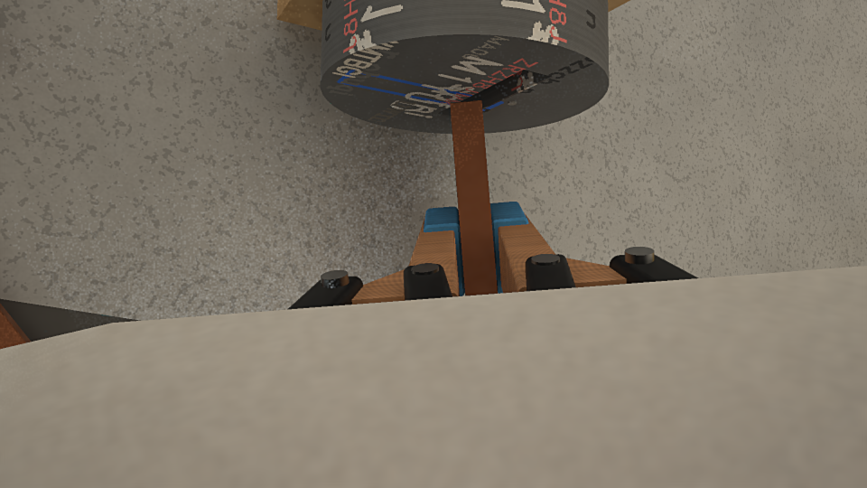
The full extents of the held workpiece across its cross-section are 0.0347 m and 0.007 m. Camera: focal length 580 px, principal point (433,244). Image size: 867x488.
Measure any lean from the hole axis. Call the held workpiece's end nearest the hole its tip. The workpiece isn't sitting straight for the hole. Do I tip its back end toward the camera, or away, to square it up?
Toward

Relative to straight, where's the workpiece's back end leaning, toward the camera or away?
It's leaning away from the camera.

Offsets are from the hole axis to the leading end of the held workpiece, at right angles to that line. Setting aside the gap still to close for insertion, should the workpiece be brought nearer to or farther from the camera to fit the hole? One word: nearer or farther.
nearer

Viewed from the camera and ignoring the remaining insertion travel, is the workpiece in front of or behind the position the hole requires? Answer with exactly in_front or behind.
behind

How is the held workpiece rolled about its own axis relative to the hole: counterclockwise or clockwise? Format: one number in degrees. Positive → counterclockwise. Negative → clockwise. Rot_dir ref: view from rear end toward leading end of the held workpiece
33

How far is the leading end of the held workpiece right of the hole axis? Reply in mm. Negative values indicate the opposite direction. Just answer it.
-6

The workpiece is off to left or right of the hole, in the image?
Left

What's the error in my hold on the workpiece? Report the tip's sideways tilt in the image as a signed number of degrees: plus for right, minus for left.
-5°
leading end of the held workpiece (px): (465,120)
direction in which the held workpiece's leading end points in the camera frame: [-0.08, -1.00, 0.04]
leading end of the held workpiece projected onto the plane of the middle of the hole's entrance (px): (465,107)
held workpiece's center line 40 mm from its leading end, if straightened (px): (464,281)
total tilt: 6°
